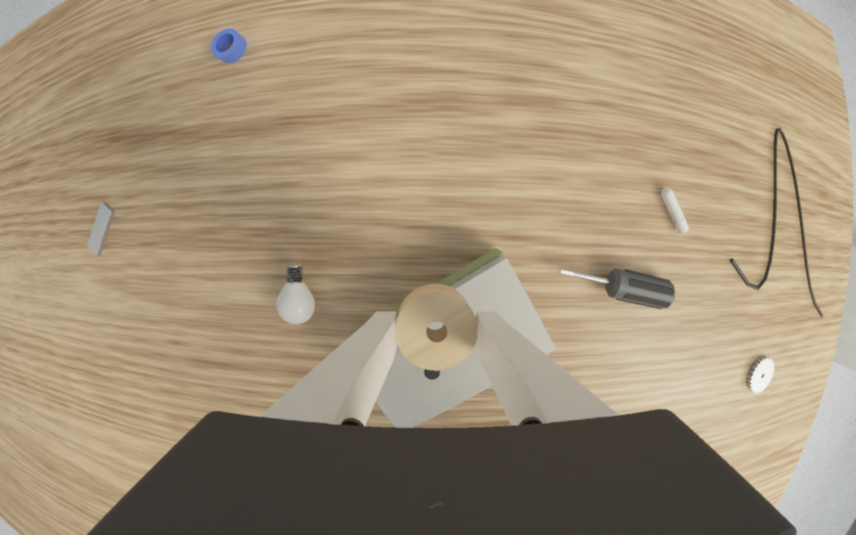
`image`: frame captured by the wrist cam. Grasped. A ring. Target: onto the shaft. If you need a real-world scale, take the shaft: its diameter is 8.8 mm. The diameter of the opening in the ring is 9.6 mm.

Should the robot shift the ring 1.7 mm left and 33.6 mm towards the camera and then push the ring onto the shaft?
Not yet. That move goes the wrong way. Shift the ring 1.7 mm left and 33.6 mm away from the camera. Then slide it straight on.
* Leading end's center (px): [435, 320]
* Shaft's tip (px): [432, 373]
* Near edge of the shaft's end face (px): [432, 368]
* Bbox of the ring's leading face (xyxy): [397, 283, 471, 354]
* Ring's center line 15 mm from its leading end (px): [436, 329]
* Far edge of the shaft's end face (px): [432, 378]
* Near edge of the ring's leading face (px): [434, 283]
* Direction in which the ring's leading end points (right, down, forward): [-0.03, -0.12, 0.99]
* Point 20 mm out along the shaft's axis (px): [432, 389]
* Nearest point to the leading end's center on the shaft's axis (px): [432, 382]
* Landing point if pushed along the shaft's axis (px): [434, 314]
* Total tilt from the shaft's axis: 2°
